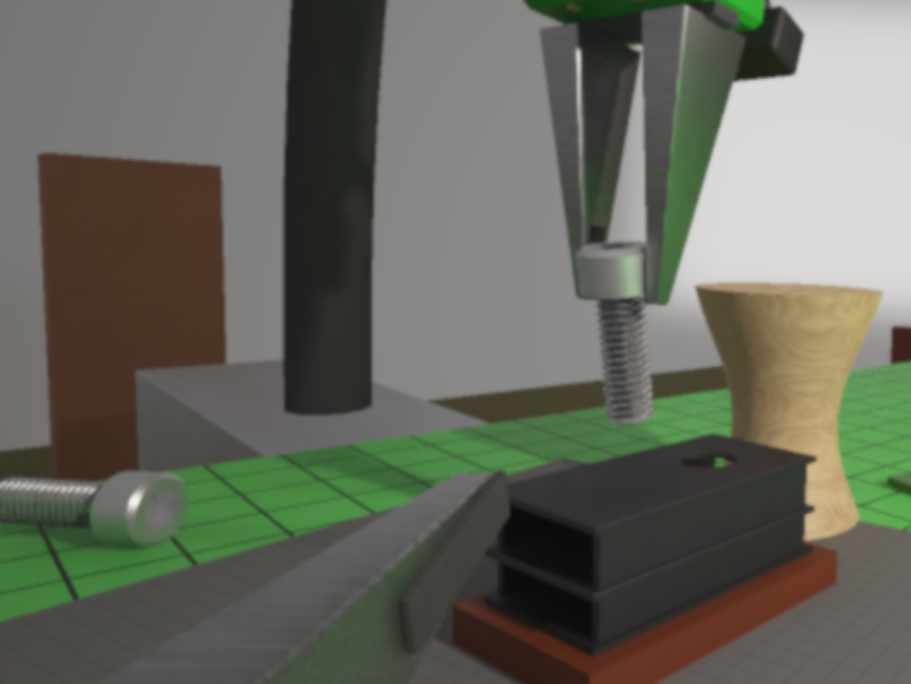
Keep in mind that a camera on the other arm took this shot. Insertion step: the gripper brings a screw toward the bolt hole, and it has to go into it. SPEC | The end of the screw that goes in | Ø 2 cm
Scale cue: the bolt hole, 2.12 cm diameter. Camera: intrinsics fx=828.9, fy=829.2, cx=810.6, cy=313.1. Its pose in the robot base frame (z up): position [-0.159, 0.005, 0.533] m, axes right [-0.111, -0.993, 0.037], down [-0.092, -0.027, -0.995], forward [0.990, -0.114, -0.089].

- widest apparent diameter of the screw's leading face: 44 px
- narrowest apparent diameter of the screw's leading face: 15 px
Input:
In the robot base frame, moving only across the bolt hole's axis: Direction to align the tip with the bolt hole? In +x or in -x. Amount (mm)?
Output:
Unclear from this view: somewhere between 29.0 mm -x and 16.0 mm -x. A closer look or another angle would help.
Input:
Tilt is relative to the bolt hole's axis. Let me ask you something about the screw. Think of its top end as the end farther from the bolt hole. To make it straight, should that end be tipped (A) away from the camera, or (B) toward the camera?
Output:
A
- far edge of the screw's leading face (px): (631, 409)
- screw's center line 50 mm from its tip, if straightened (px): (632, 297)
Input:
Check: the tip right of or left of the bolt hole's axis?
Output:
left
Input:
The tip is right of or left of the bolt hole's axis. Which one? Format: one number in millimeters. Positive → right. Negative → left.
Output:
-30.9
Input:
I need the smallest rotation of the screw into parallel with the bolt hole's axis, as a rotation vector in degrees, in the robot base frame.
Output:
[5, 8, 0]
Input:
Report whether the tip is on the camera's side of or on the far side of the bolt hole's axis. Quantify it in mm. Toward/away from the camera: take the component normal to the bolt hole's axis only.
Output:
Can't tell exactly from this view: somewhere between 16.0 mm to the far side and 28.0 mm to the far side. I'd look again from closer, or from another side.
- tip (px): (630, 416)
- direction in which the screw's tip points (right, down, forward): [0.03, 0.97, 0.24]
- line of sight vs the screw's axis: 70°
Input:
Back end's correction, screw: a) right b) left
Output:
a
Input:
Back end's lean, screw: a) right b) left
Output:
b
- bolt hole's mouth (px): (706, 458)
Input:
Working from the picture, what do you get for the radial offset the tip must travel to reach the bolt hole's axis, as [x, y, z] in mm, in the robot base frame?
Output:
[-24.5, -32.3, 0.0]
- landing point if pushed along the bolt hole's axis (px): (630, 442)
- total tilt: 10°
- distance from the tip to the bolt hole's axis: 40.6 mm
